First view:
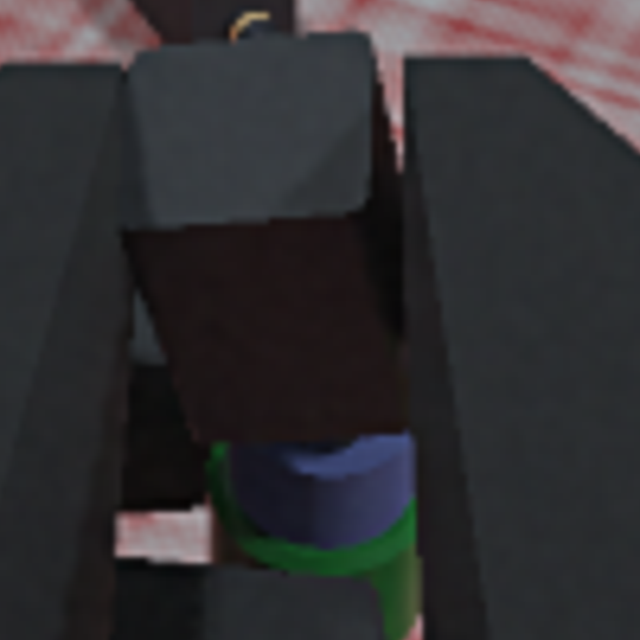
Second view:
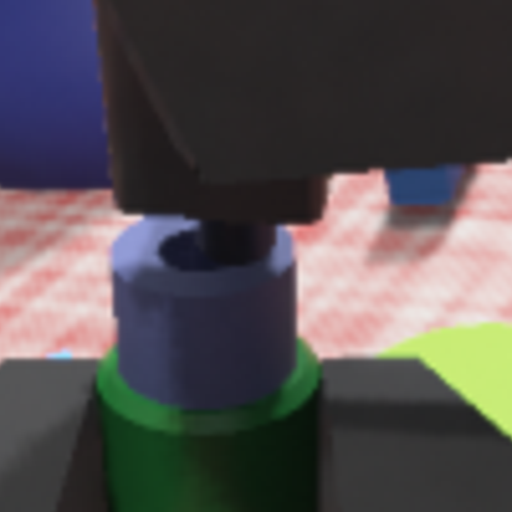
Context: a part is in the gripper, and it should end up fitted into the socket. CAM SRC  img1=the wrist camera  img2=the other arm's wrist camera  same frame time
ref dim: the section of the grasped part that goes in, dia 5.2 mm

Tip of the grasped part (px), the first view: x=330, y=420
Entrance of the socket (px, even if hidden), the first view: x=328, y=396
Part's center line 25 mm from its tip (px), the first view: x=255, y=163
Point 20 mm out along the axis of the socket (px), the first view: x=342, y=190
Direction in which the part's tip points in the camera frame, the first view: [0.18, 0.68, 0.71]
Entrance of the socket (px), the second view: x=202, y=249
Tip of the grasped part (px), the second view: x=237, y=241
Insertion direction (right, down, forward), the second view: [0.03, 0.86, 0.51]
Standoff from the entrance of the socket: 0.6 mm
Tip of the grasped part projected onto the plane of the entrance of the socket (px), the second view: x=238, y=249
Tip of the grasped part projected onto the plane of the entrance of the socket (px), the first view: x=329, y=426
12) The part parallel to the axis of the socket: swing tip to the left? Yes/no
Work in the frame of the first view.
Yes
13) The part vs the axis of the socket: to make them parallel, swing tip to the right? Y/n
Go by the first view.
No
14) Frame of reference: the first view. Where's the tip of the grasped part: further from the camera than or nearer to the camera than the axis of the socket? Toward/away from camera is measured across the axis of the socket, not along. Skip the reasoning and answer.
Nearer
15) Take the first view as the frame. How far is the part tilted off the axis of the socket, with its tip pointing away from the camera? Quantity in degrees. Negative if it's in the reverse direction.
1
